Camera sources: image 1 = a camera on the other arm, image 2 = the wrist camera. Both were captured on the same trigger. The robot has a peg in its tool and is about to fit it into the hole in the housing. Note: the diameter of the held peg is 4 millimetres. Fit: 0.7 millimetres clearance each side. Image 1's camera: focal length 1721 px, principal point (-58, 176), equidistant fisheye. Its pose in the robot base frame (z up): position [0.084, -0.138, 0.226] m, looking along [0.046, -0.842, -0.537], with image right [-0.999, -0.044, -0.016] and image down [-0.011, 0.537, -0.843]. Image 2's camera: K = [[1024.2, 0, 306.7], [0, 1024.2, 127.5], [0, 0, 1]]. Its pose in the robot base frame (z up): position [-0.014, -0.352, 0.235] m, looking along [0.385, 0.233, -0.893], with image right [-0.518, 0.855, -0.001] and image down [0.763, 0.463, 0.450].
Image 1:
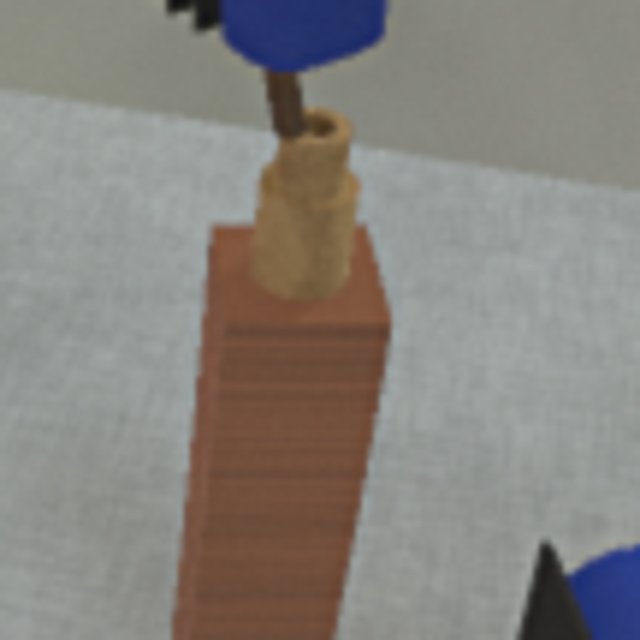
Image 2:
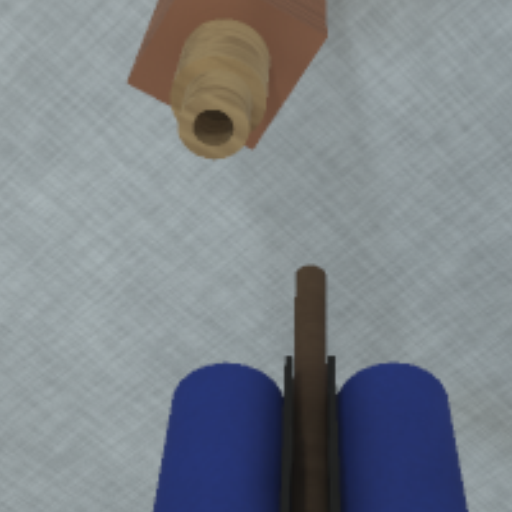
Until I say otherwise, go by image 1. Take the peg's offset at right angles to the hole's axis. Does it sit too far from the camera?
No.

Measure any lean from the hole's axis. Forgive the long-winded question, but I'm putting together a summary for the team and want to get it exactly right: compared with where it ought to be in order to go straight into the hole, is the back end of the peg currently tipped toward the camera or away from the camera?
Toward

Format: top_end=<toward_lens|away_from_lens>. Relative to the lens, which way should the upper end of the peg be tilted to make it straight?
top_end=away_from_lens

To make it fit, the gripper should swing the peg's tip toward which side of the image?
Left
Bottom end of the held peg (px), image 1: (290, 129)
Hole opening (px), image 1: (316, 125)
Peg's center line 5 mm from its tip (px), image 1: (285, 96)
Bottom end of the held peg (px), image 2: (310, 273)
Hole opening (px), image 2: (213, 127)
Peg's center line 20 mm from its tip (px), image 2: (310, 407)
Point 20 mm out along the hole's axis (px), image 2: (199, 205)
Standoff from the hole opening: 11 mm
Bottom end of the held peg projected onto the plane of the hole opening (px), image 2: (310, 229)
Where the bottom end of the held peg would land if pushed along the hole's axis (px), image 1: (282, 208)

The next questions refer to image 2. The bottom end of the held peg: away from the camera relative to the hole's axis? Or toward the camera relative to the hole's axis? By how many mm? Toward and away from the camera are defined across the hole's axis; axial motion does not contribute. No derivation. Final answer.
Away, 15 mm

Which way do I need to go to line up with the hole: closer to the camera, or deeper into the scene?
Closer to the camera.
